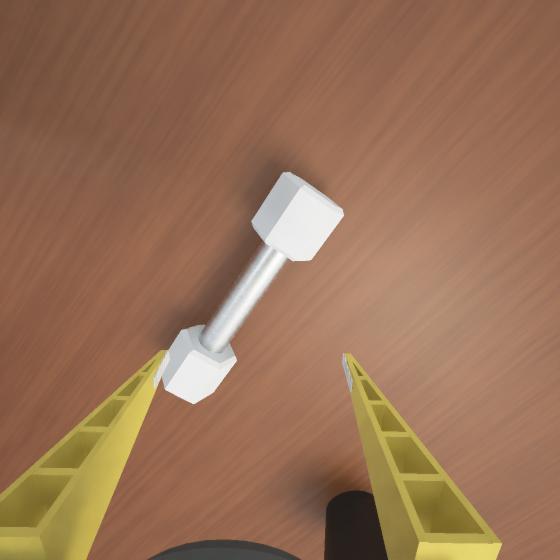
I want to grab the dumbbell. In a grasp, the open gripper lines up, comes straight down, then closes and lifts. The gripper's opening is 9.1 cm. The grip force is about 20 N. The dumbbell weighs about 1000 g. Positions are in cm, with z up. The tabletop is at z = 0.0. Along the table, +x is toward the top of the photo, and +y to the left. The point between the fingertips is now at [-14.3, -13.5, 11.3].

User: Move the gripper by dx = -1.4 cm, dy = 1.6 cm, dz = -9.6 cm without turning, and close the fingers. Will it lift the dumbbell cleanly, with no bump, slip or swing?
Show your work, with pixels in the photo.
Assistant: Open fingertips: [186, 301] and [301, 303]
Their height above the table: 1.7 cm
Way in: clear.
The fingers overlap it by 1.7 cm from their tips.
Width at the pads: 3.1 cm
Once gripped, the pads press on it about 30° from head-on.
Weight: about 1000 g
Center of mass: [243, 296], 0.9 cm horizontally from the middle of where it's gripped
That's more twist than the pads can resist.
Answer: No.

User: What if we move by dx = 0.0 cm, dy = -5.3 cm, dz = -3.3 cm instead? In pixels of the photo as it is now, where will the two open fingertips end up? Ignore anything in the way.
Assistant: [271, 324] and [419, 326]

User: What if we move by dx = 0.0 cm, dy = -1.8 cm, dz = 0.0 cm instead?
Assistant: [204, 354] and [376, 358]

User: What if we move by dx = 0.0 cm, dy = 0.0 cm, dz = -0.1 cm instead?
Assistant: [169, 354] and [342, 357]

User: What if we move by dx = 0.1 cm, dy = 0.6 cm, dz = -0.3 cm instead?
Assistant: [160, 351] and [331, 354]
